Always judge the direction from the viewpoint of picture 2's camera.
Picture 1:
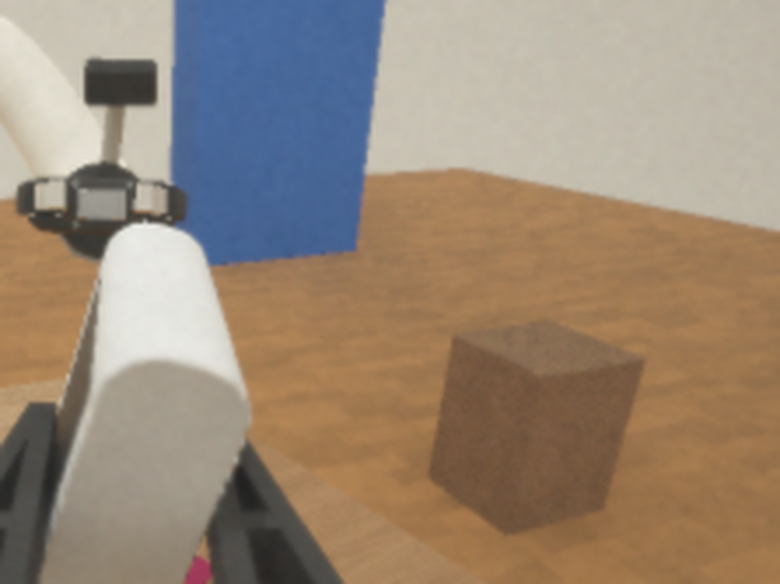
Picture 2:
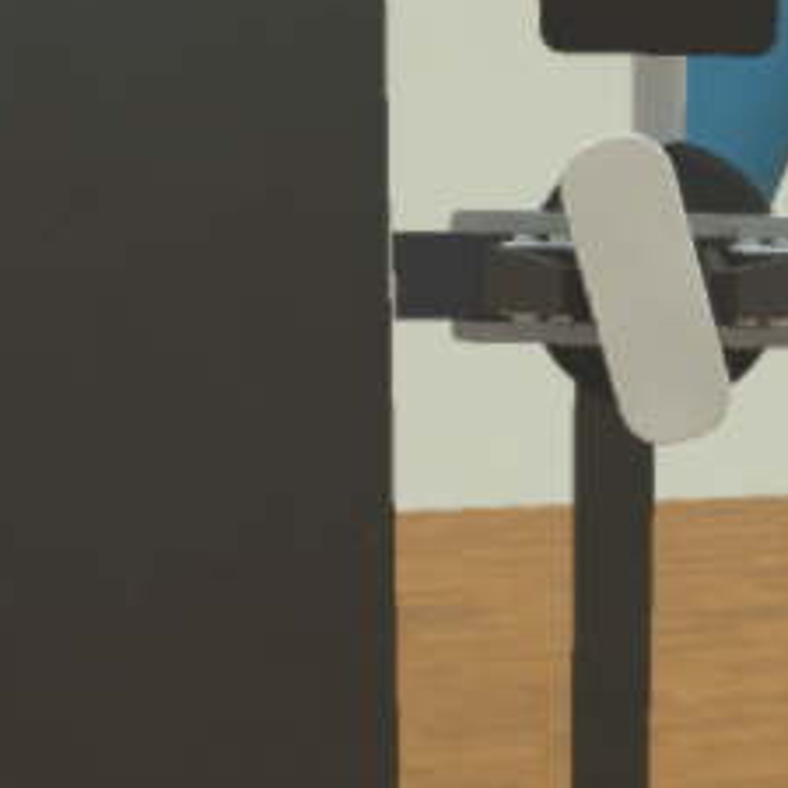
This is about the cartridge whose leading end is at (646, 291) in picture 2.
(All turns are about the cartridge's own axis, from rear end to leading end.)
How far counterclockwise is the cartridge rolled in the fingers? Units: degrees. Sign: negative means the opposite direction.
17

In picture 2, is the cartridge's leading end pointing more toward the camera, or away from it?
toward

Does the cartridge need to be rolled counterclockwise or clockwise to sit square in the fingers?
clockwise
